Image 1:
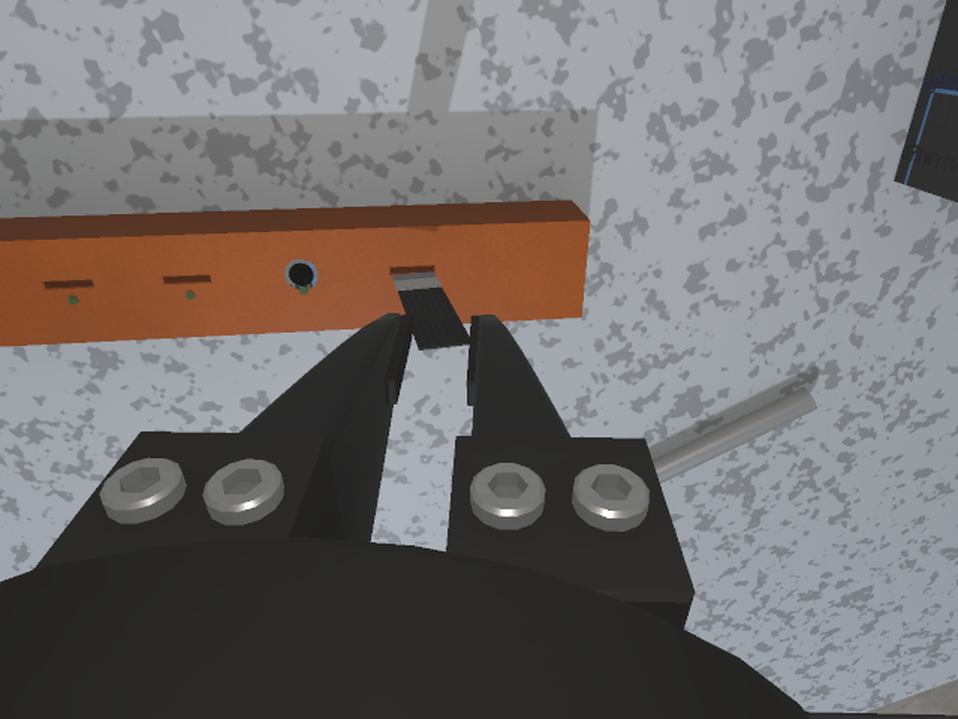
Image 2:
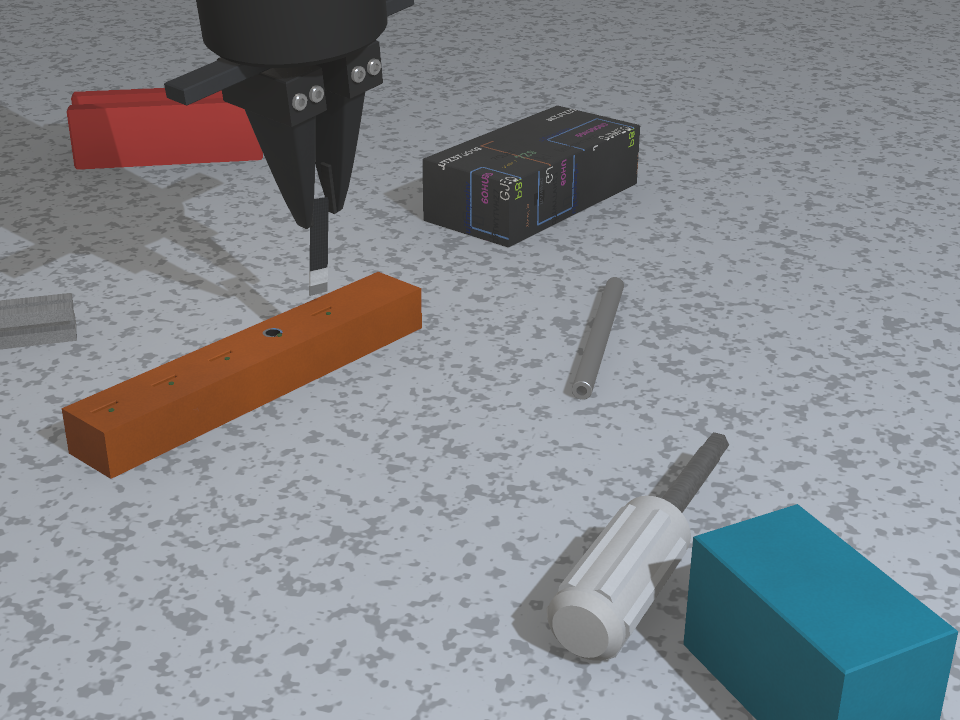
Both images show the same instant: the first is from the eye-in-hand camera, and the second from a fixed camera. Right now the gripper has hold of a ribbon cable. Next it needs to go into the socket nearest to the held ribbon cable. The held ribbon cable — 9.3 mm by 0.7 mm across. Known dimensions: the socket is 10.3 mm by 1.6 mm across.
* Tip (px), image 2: (318, 293)
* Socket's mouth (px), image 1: (412, 270)
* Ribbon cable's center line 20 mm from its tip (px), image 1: (427, 306)
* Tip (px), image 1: (413, 274)
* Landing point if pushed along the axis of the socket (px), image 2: (319, 309)

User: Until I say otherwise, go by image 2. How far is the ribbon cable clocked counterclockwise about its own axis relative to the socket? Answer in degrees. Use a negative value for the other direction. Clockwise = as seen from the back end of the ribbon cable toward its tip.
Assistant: 0

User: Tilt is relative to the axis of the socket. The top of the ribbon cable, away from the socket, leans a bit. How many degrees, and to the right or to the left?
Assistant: 4° to the right

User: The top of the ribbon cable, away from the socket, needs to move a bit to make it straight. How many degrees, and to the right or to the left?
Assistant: 4° to the left
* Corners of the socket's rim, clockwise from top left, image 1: (390, 267), (434, 265), (434, 272), (390, 274)
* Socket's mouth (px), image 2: (321, 311)
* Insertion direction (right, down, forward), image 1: [-0.11, -0.49, 0.86]

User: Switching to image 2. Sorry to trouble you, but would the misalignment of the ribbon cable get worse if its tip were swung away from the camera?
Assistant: No

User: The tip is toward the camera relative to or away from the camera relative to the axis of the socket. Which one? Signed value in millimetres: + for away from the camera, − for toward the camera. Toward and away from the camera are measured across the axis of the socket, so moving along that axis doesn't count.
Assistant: 1.3

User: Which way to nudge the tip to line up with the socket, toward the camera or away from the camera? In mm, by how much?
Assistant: Toward, 1.3 mm
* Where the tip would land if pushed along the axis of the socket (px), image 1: (412, 263)
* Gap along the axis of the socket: 7.2 mm
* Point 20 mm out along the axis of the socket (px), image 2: (319, 265)
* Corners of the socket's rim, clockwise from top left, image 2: (310, 314), (329, 306), (332, 307), (313, 315)

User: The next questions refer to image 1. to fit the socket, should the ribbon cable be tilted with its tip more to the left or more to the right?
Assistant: right

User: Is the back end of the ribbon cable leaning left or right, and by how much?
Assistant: Right, 8°
